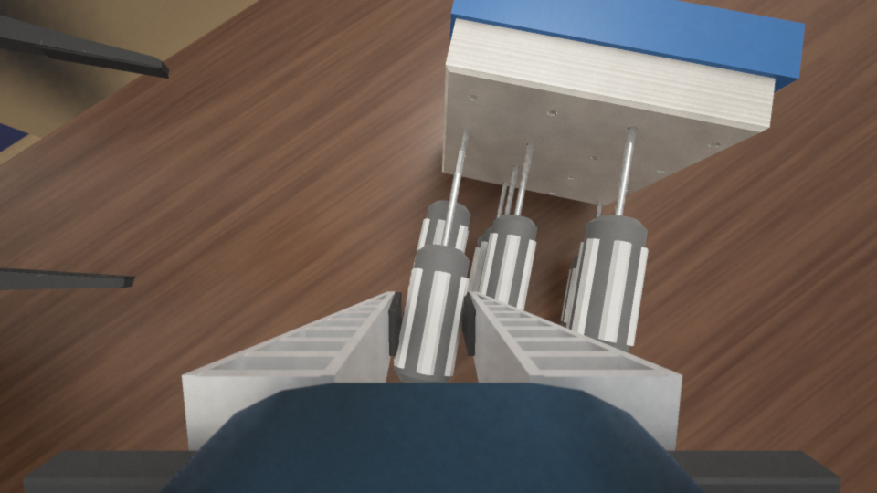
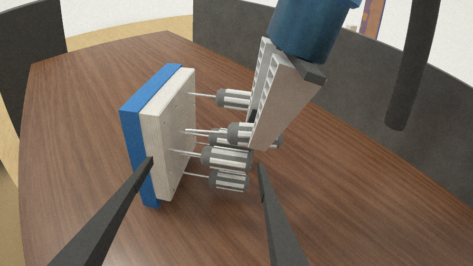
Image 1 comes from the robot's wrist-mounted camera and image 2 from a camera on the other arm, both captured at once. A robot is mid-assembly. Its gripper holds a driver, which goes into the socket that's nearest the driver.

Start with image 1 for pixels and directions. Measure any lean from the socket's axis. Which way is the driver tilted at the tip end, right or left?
Left
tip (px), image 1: x=461, y=151
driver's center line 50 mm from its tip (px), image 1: x=439, y=273
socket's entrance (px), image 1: x=473, y=97
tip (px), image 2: x=185, y=130
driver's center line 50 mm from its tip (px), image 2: x=238, y=133
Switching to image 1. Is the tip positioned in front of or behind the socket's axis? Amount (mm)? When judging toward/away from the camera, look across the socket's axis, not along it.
behind, 4 mm
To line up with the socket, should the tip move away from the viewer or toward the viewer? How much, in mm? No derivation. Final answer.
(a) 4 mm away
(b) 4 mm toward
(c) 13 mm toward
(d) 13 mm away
b
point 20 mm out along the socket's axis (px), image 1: x=463, y=144
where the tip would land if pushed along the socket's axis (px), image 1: x=472, y=103
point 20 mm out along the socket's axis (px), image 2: x=184, y=126
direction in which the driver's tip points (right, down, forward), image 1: [0.18, -0.97, 0.18]
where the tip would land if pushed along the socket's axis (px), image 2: x=165, y=127
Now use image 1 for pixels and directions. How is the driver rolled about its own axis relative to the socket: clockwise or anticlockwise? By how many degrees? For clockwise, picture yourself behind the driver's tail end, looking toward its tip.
Hard to tell from this view: somewhere between 32.0 deg clockwise and 26.0 deg anticlockwise. A closer look or another angle would help.
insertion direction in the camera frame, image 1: [0.21, -0.97, 0.11]
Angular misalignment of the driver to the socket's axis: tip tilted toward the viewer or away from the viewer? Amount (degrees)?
away, 4.1 deg
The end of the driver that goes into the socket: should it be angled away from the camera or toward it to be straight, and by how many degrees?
Toward the camera, 4.1°
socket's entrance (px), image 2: x=164, y=123
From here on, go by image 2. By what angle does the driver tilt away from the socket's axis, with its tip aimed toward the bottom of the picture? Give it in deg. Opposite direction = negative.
4.4
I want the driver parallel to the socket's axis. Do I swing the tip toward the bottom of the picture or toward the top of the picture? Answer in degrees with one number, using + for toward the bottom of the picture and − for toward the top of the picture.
-4.4
